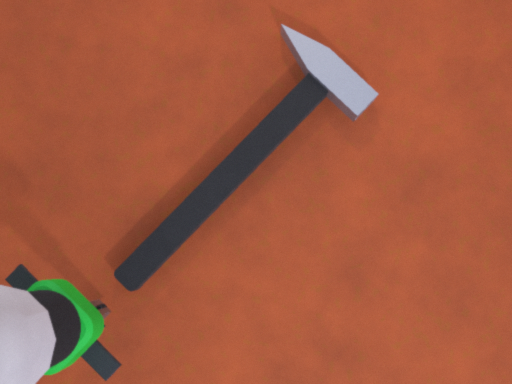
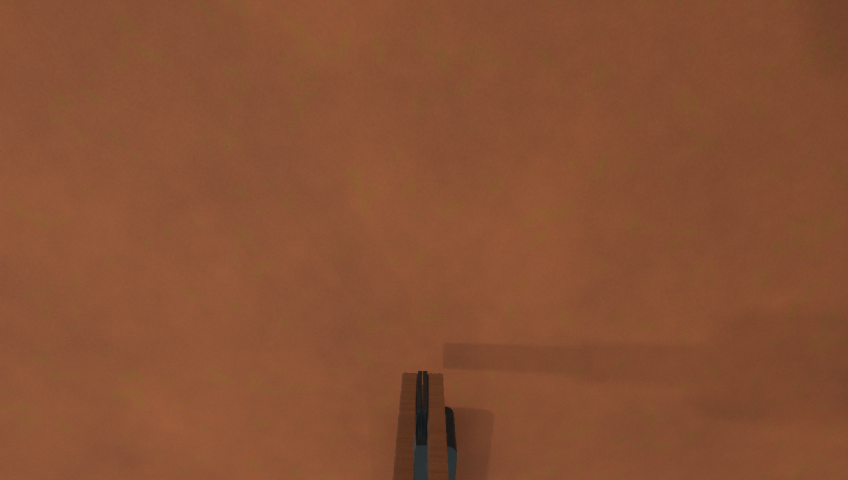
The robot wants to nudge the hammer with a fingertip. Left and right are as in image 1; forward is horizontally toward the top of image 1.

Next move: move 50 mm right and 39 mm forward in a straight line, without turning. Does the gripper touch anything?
Yes.
